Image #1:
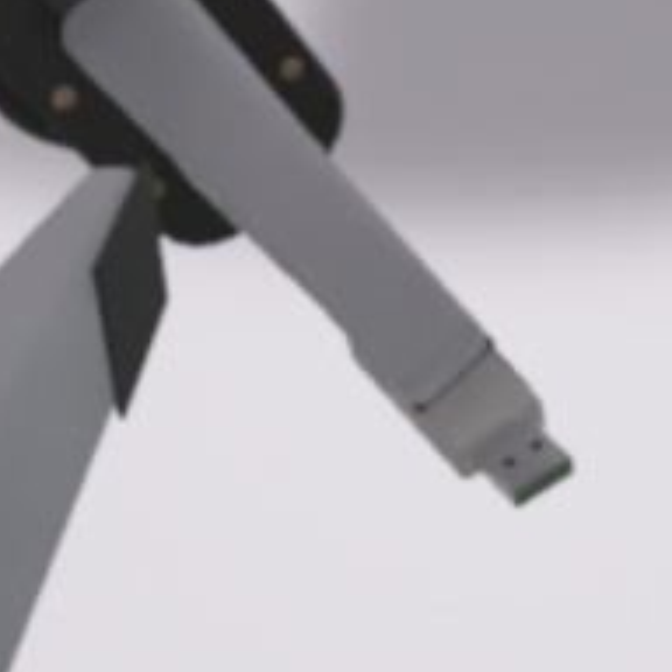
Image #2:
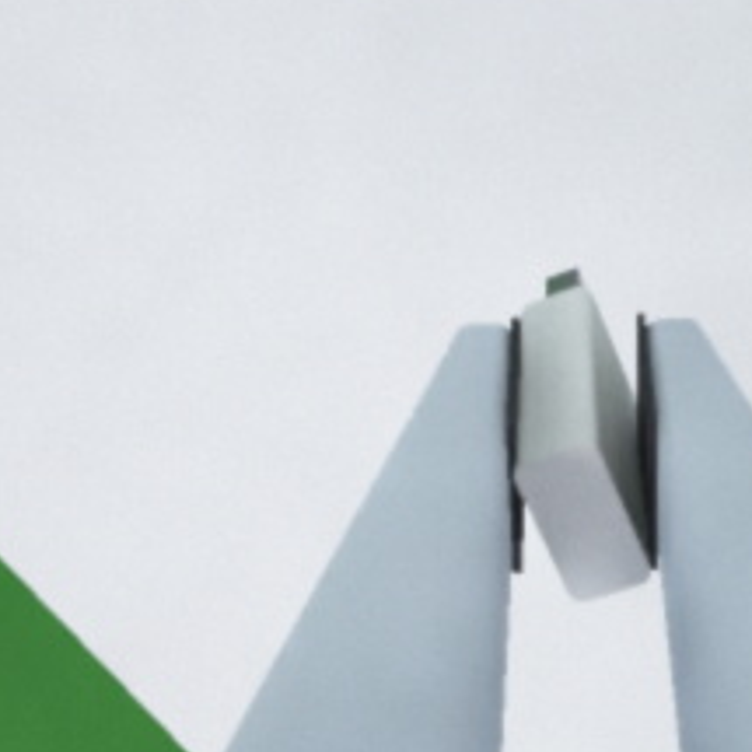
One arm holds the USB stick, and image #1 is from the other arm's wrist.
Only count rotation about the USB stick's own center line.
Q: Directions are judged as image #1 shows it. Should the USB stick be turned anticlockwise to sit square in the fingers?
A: yes
